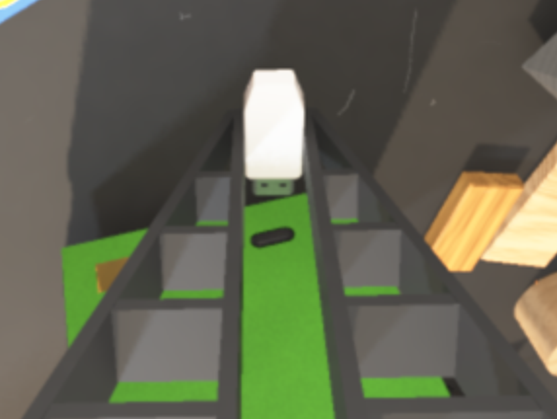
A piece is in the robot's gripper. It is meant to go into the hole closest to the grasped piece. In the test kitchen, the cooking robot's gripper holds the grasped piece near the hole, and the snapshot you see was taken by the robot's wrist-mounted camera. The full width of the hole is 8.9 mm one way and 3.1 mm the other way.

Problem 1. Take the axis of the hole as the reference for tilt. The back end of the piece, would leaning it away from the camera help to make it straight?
Yes
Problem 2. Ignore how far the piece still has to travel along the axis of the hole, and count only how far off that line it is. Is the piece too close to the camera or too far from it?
Too close
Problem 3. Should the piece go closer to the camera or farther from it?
Farther
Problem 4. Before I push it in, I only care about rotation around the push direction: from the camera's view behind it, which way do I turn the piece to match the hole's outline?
Counterclockwise
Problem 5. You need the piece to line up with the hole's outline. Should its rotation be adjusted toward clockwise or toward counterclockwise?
It should be adjusted toward counterclockwise.
